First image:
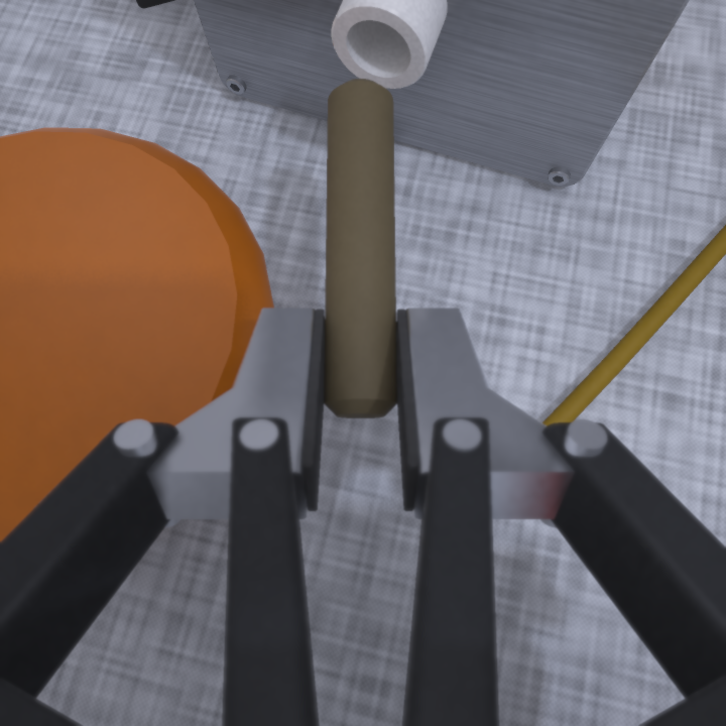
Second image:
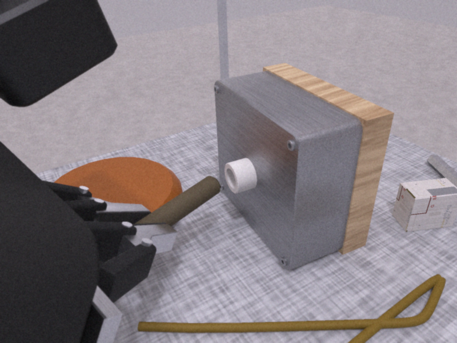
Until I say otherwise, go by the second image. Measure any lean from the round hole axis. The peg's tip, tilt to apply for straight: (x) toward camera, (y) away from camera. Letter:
x
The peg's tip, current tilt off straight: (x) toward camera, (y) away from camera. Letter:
y
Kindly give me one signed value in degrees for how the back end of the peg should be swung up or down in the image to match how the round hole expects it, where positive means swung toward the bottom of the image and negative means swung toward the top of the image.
-15.2°
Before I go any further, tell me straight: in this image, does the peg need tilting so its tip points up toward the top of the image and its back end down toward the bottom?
No
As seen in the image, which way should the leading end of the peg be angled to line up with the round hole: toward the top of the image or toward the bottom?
bottom
